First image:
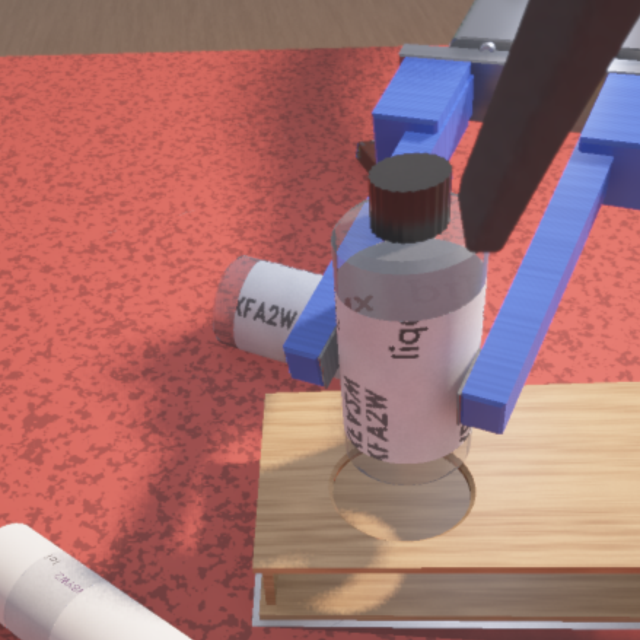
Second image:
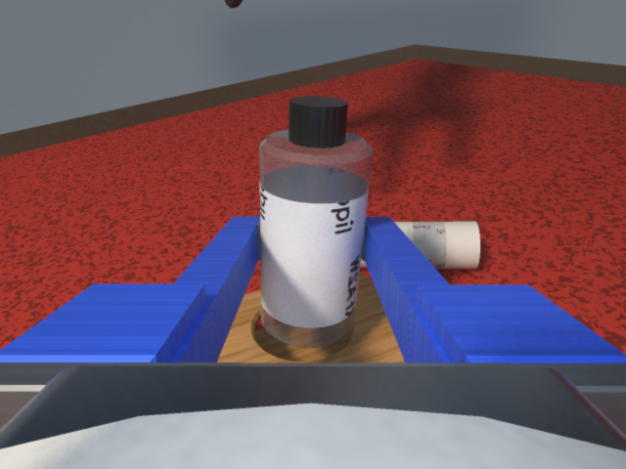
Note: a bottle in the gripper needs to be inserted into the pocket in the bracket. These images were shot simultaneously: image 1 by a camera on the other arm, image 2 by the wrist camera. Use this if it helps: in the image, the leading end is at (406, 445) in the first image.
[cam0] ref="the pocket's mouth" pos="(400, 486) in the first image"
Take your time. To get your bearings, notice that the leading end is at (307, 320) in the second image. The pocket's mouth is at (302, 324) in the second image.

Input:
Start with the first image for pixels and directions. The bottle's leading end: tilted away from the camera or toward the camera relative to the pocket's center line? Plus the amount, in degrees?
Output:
Away, 0.9°

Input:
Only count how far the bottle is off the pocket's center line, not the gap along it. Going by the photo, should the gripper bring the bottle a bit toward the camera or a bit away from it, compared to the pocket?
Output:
A bit toward the camera, 8.3 mm.

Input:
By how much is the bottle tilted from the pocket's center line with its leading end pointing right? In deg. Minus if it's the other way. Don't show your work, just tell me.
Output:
2.9

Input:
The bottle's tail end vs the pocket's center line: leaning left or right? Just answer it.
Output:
Left
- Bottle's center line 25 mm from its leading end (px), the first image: (407, 379)
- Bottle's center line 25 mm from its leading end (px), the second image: (310, 264)
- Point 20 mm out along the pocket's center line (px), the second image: (302, 284)
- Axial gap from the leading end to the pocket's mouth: 8.8 mm
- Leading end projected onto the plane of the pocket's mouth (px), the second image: (307, 337)
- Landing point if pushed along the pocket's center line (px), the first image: (405, 466)
